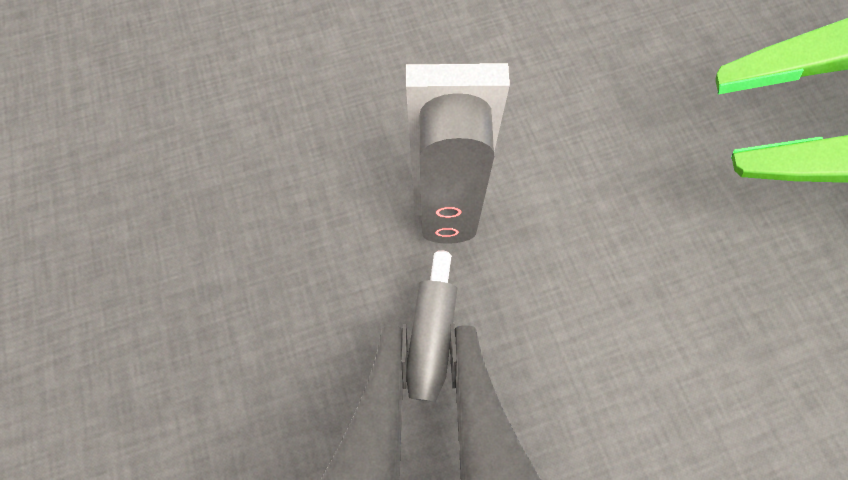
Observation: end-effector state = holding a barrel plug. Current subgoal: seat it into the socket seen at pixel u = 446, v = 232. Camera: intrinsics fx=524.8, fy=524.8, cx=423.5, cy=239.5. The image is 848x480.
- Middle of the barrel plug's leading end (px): x=443, y=252
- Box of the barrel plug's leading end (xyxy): [437, 250, 449, 254]
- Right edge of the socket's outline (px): x=455, y=232
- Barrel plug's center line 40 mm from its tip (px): x=424, y=382
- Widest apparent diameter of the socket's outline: 18 px
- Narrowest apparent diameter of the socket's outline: 6 px
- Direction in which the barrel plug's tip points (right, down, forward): [0.14, -0.93, 0.33]
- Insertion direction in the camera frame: [-0.01, -0.94, 0.34]
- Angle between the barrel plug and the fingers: 35°

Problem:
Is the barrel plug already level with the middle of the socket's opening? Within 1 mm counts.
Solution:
No
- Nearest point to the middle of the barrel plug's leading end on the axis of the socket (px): x=447, y=259
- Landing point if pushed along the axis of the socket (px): x=442, y=224

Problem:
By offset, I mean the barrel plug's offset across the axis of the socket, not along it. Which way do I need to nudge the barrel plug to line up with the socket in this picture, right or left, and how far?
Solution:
Right, 1.4 mm

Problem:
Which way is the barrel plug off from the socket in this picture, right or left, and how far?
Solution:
Left, 1.4 mm

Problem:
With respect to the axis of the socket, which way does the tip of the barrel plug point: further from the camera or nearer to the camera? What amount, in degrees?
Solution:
0°

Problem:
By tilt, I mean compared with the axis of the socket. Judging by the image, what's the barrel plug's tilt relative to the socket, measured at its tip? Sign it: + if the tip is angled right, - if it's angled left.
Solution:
9°

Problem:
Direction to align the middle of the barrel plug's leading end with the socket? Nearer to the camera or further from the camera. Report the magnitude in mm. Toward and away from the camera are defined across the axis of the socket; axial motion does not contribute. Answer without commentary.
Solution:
Further, 6.8 mm

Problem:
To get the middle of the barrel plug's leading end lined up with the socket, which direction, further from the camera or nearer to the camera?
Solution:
Further
